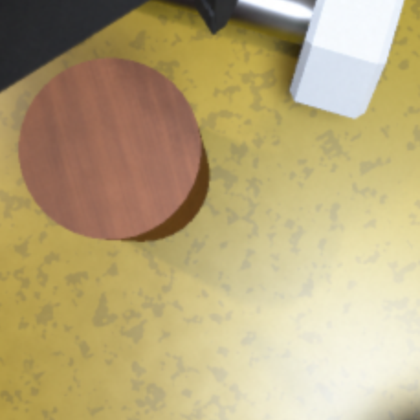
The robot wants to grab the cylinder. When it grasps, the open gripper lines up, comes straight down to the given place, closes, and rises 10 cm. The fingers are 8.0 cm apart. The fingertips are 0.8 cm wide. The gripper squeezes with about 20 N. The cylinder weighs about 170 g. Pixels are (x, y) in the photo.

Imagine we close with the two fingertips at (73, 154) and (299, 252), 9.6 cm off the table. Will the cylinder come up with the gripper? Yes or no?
No
